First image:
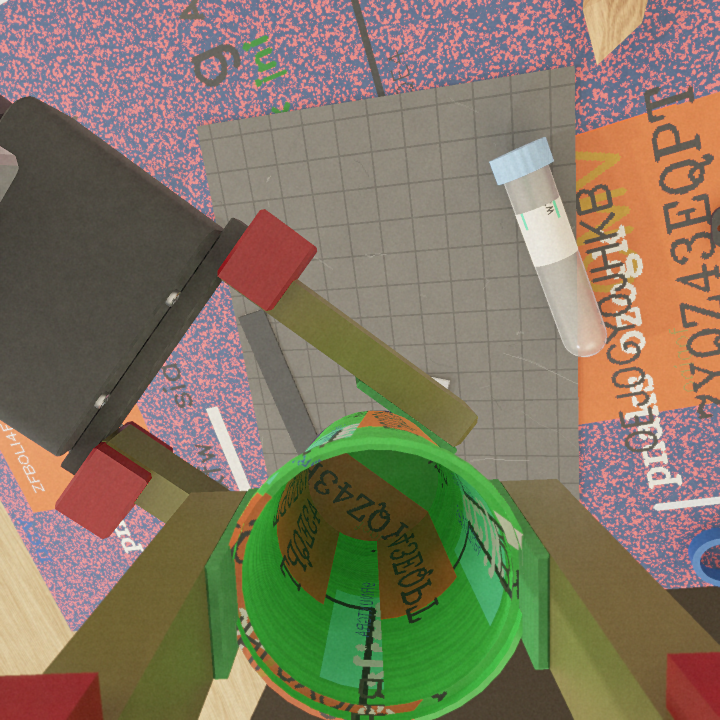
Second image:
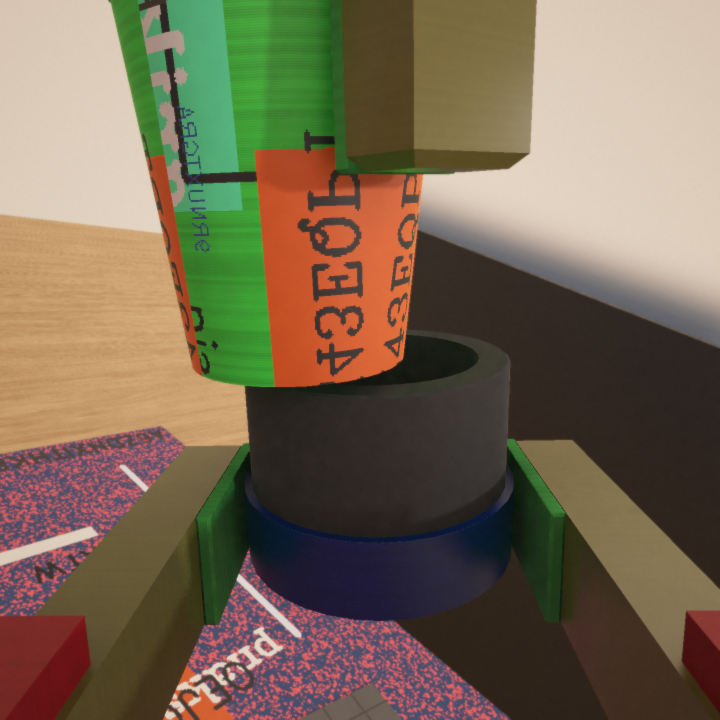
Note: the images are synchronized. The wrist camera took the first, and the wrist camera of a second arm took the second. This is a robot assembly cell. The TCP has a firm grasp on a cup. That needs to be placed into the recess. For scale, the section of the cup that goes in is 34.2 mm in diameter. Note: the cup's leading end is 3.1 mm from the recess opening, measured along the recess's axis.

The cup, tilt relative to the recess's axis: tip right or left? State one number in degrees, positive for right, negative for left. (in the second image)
0

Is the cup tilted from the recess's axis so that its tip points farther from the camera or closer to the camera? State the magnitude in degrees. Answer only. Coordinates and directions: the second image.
0 degrees

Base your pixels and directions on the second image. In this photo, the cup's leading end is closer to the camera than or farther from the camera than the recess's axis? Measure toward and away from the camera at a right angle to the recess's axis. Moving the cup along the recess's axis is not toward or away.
closer
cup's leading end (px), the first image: (372, 477)
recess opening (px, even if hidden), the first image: (379, 537)
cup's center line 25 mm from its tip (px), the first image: (374, 516)
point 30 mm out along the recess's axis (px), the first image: (383, 597)
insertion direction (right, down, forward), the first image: [0.01, -0.13, 0.99]
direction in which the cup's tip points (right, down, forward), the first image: [0.01, -0.13, 0.99]
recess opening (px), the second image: (375, 355)
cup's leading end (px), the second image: (299, 356)
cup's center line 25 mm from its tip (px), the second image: (291, 199)
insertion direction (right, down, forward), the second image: [0.03, 0.97, 0.26]
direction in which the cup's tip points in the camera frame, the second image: [0.03, 0.97, 0.26]
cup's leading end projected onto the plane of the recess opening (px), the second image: (300, 374)
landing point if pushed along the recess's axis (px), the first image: (372, 473)

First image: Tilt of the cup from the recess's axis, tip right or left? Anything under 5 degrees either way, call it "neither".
neither

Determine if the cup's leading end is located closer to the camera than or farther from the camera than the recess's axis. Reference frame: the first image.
closer

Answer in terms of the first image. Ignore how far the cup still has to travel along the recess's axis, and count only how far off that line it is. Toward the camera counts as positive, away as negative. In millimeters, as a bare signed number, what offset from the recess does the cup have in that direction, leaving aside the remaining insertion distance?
17.0
